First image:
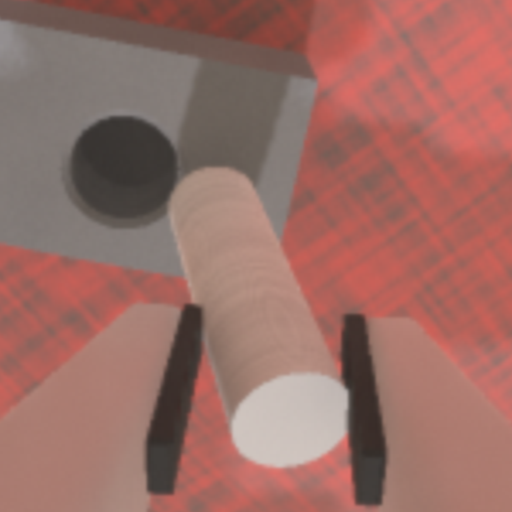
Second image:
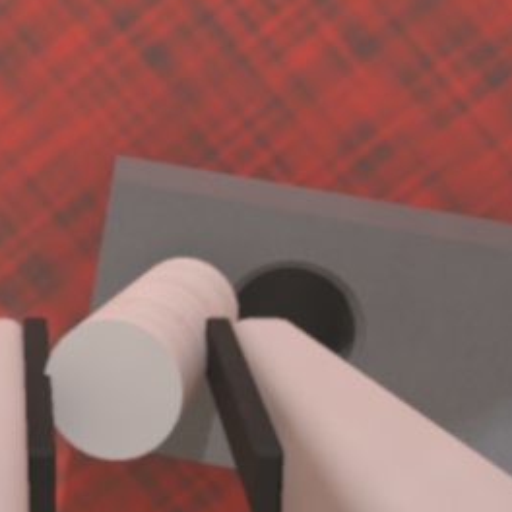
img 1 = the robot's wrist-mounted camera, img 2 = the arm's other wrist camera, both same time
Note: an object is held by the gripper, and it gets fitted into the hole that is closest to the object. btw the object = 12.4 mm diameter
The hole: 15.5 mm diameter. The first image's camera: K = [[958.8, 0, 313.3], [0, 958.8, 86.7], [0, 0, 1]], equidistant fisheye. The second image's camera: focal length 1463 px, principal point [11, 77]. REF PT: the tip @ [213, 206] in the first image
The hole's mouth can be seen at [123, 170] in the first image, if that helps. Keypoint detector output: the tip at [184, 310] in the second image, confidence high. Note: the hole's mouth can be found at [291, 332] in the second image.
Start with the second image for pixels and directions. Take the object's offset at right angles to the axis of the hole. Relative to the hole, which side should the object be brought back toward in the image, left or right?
Right

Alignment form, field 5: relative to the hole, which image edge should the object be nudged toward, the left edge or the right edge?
Right edge

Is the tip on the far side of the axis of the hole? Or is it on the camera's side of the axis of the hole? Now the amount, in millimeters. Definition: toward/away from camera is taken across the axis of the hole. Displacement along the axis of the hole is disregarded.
5.9 mm to the camera's side

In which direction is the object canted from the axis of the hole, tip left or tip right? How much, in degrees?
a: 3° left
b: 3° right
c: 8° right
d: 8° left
c

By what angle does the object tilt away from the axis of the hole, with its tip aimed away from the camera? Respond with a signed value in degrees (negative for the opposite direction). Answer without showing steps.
8

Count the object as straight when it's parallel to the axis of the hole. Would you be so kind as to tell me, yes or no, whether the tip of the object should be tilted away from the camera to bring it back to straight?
No
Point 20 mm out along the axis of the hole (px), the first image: [110, 225]
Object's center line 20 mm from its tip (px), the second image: [157, 339]
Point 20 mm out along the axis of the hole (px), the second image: [307, 387]
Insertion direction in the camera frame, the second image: [0.10, -0.12, 0.99]
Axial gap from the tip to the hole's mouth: 3.9 mm
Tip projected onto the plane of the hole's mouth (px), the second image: [184, 301]
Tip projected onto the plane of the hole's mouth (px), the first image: [213, 196]

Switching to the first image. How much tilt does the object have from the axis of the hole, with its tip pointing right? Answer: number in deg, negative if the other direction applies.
-10

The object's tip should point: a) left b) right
b
